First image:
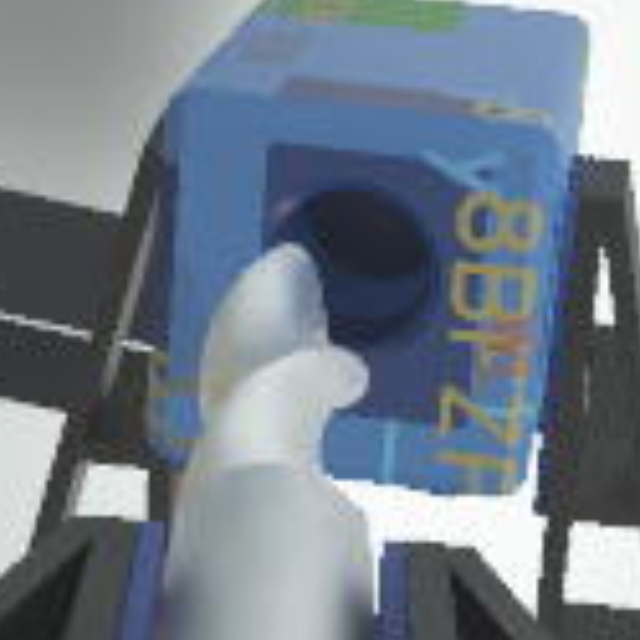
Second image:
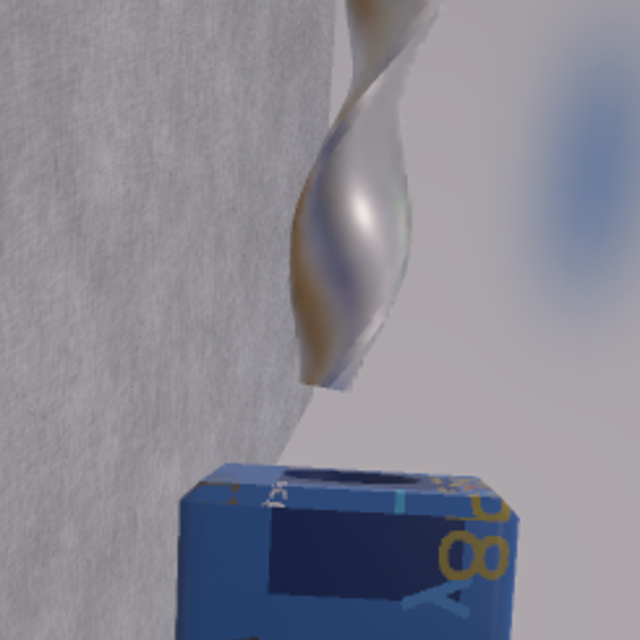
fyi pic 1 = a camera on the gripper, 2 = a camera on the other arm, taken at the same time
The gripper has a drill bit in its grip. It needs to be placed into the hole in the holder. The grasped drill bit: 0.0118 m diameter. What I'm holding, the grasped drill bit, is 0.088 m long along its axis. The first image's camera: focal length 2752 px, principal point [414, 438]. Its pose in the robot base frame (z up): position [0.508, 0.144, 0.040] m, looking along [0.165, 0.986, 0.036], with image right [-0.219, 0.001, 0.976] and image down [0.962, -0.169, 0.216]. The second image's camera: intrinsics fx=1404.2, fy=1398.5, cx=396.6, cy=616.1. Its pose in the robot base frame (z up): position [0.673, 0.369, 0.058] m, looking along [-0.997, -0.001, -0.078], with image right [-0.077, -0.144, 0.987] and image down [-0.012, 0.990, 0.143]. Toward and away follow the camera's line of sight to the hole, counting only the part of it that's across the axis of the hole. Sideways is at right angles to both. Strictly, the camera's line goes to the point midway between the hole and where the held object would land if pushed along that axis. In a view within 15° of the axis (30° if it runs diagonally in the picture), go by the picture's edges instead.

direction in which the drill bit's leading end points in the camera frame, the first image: [-0.02, -0.32, 0.95]
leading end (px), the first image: [289, 319]
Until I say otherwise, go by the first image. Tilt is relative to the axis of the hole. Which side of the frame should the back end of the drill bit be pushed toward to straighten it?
Left
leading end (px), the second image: [324, 387]
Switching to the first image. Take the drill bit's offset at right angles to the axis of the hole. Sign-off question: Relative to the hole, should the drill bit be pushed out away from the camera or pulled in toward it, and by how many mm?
In toward the camera, 2.5 mm
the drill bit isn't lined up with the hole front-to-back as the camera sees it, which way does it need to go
forward, toward the camera
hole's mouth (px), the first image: [346, 273]
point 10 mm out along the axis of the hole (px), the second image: [355, 376]
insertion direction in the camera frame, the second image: [-0.06, 0.98, 0.17]
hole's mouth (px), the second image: [350, 477]
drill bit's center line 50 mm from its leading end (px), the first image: [270, 564]
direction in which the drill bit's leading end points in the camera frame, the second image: [-0.19, 0.97, 0.15]
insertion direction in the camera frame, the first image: [0.11, -0.32, 0.94]
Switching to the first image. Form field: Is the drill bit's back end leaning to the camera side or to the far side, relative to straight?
The back end leans 3.5° to the camera side.
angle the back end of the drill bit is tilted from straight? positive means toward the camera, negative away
+3.5°
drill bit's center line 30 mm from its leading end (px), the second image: [380, 75]
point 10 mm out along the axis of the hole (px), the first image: [328, 309]
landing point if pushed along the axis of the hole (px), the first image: [306, 287]
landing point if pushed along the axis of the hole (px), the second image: [320, 476]
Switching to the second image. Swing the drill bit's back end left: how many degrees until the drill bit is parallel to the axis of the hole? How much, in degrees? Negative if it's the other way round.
7.4
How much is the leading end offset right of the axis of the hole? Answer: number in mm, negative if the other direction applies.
-3.0
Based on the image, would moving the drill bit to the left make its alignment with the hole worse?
Yes
